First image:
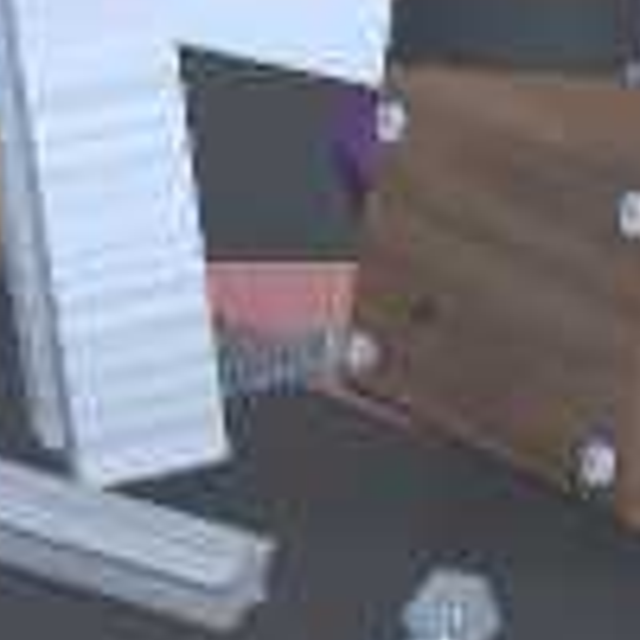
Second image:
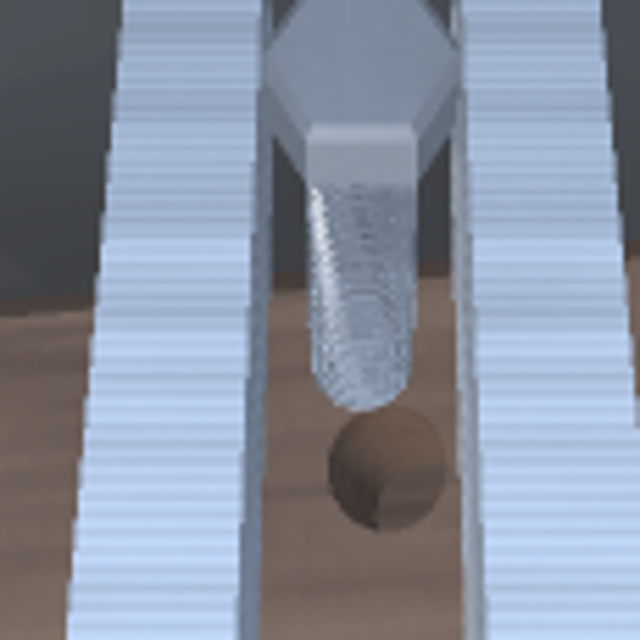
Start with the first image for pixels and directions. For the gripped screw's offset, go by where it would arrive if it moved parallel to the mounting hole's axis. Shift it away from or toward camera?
Toward
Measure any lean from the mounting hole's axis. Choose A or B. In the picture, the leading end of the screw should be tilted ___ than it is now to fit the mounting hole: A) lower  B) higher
A
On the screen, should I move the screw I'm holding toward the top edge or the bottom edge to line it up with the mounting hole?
top
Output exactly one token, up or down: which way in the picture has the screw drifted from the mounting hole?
down
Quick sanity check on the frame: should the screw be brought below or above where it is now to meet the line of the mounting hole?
Above
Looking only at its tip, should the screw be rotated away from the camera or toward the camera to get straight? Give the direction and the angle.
Away from the camera, 14°
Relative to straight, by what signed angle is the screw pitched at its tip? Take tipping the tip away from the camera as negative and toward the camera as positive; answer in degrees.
+14°
